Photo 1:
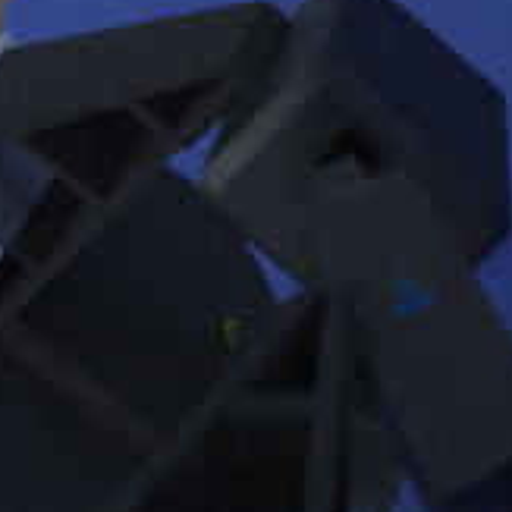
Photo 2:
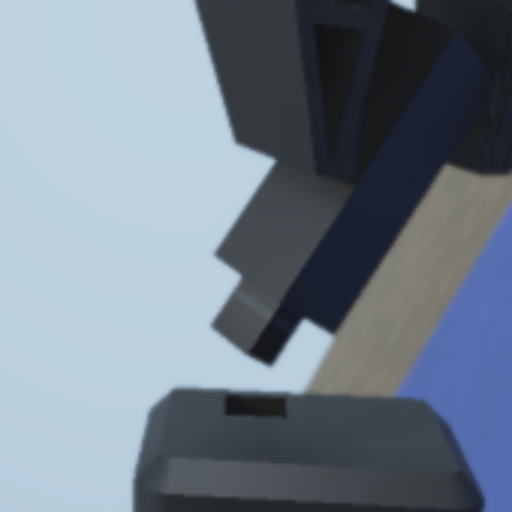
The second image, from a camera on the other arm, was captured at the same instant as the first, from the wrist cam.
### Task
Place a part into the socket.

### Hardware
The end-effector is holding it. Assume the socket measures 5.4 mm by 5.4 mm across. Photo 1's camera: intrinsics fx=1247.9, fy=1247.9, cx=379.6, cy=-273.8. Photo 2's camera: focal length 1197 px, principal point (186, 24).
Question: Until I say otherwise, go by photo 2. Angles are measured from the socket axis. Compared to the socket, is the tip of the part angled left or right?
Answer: Left.
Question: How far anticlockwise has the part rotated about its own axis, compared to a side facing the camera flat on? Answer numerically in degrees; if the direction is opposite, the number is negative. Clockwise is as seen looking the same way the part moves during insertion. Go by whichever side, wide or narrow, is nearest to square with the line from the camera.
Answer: -32
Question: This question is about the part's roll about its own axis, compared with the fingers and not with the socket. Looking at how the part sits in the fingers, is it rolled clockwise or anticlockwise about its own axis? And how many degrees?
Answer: anticlockwise, 10 deg
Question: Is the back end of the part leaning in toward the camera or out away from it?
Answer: away
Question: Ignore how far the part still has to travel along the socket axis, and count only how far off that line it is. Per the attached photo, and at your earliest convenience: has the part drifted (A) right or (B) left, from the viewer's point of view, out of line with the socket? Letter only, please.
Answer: B
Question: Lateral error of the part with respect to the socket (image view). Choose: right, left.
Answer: Left
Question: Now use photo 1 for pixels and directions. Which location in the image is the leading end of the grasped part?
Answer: (333, 180)
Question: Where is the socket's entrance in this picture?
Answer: (350, 162)
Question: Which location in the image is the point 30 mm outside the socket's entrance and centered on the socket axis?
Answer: (310, 375)
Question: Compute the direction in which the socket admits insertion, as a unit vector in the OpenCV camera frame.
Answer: [0.08, -0.19, 0.98]
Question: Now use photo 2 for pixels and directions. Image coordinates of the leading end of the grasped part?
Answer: (240, 347)
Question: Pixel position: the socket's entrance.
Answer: (255, 405)
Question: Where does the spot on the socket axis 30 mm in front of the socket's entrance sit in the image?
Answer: (267, 64)
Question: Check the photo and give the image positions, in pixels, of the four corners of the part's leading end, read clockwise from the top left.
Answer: (208, 326), (235, 340), (271, 369), (245, 356)
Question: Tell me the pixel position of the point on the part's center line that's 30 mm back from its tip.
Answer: (425, 65)
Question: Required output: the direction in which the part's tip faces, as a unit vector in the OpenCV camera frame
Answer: [-0.56, 0.82, -0.10]
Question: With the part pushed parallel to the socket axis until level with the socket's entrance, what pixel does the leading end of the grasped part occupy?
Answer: (238, 405)
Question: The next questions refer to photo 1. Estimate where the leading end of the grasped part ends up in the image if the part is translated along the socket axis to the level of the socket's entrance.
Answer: (339, 152)
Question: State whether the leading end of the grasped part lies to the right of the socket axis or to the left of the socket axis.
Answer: left
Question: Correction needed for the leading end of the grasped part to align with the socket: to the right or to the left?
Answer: right
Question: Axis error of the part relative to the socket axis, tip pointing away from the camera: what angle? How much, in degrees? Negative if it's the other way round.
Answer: -10
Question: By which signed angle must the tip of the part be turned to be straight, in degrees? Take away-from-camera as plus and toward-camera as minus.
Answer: +10°
